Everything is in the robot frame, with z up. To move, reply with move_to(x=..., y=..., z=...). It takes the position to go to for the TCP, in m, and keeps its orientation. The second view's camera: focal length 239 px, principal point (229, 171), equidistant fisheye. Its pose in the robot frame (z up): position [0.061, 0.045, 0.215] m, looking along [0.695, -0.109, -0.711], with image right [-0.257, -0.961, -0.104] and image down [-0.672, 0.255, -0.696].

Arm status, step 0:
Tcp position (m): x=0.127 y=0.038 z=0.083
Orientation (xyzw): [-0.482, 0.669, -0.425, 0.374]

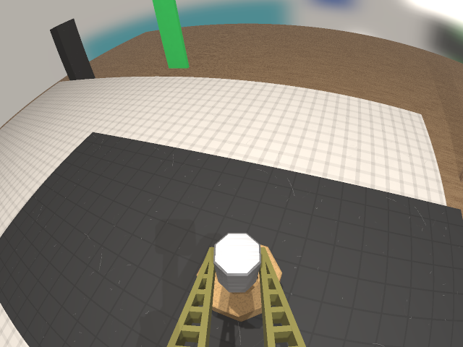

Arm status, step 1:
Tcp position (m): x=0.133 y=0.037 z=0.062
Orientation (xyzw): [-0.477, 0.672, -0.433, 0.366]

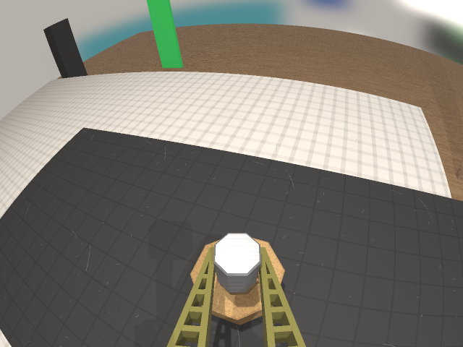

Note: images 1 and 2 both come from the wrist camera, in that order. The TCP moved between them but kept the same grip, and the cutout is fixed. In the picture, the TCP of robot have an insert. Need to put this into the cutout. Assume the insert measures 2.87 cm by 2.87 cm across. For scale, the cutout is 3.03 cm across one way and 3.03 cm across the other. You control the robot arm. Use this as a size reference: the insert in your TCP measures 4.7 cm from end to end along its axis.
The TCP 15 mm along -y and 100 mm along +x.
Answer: move_to(x=0.233, y=0.022, z=0.062)
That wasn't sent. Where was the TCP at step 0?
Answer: x=0.127 y=0.038 z=0.083
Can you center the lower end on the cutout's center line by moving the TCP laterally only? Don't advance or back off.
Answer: move_to(x=0.133, y=0.036, z=0.062)
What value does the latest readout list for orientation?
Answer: [-0.477, 0.672, -0.433, 0.366]
